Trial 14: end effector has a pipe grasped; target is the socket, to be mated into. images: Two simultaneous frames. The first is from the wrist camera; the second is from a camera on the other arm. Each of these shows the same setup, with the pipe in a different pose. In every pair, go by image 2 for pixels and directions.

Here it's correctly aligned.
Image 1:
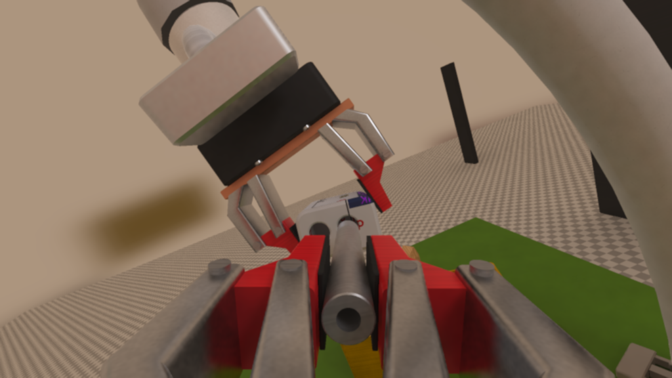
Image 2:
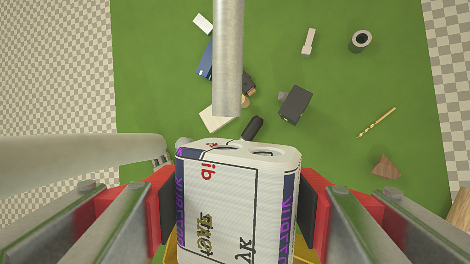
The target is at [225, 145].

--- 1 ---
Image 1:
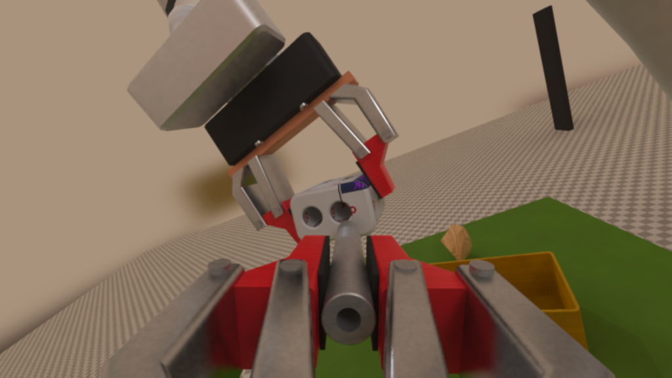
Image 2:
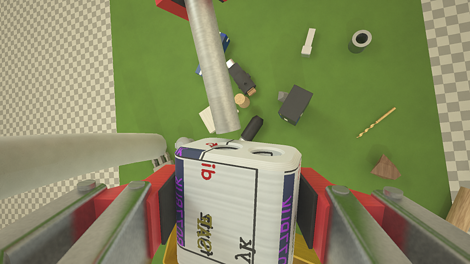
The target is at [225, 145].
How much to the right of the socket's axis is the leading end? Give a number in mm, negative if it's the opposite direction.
1
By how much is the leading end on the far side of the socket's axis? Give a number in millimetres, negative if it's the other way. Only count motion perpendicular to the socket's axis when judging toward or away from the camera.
9
